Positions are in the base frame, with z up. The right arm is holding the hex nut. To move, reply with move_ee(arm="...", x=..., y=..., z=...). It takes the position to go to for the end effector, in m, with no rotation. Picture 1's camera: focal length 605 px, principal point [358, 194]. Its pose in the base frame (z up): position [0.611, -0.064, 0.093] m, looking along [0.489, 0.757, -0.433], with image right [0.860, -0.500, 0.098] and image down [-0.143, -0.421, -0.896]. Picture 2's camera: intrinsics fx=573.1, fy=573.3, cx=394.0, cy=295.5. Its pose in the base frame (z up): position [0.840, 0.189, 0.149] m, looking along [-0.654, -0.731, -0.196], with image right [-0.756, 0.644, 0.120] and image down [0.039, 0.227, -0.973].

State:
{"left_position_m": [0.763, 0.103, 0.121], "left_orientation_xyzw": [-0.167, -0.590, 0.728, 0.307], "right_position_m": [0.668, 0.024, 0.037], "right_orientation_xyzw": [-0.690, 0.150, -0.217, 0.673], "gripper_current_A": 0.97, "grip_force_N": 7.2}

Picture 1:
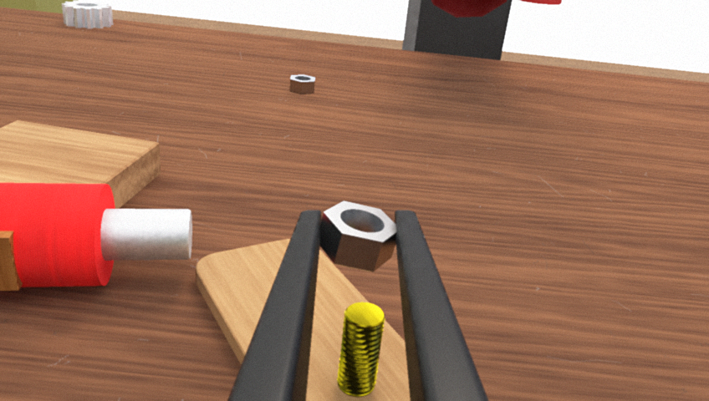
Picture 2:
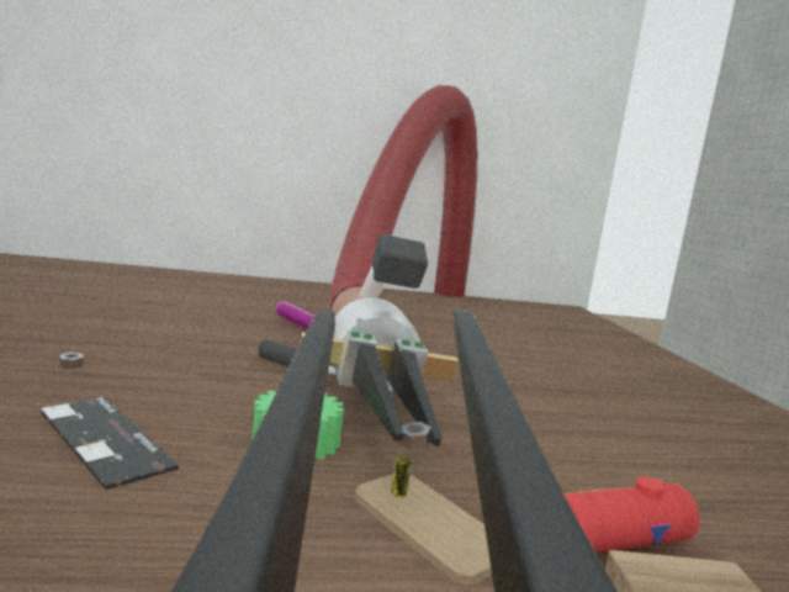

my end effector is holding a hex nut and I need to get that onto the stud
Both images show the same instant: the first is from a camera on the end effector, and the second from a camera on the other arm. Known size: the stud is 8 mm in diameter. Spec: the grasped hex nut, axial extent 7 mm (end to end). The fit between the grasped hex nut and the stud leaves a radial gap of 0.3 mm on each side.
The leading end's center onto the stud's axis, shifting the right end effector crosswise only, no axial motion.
move_ee(arm="right", x=0.668, y=0.018, z=0.037)
